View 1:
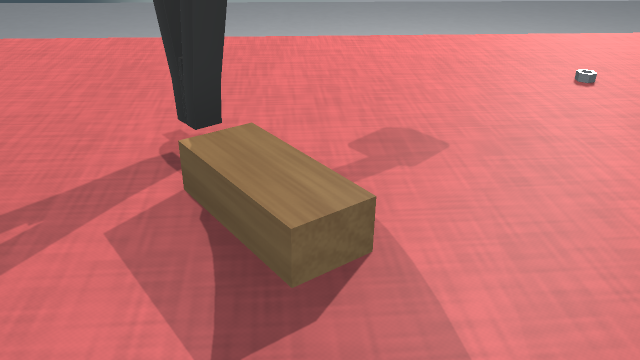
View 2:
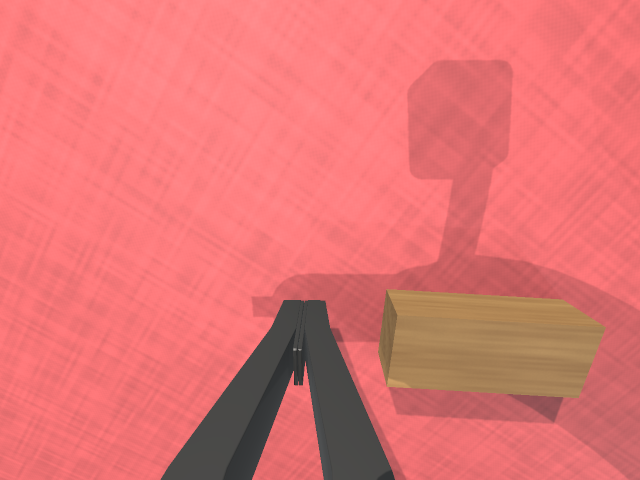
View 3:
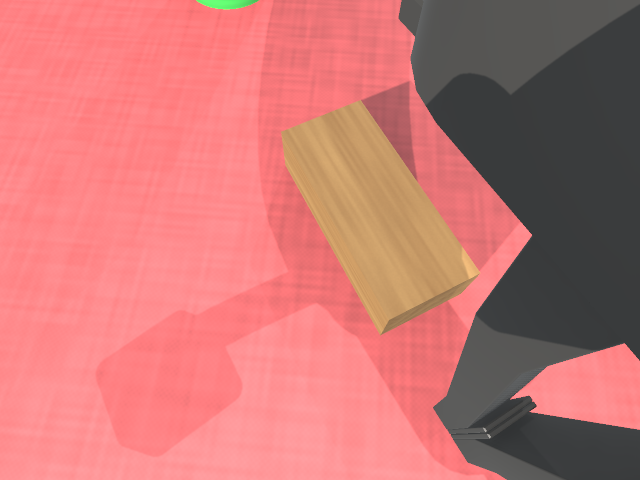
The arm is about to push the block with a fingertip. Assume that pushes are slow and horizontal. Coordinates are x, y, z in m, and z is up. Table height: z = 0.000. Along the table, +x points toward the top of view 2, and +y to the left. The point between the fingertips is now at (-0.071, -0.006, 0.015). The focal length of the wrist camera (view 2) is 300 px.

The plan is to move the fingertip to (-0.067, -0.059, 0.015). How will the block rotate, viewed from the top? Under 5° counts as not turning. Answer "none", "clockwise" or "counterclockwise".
clockwise

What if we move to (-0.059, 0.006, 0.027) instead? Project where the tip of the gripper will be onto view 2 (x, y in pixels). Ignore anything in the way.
(275, 306)

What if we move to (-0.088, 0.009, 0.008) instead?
(277, 337)

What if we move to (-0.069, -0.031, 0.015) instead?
(359, 312)
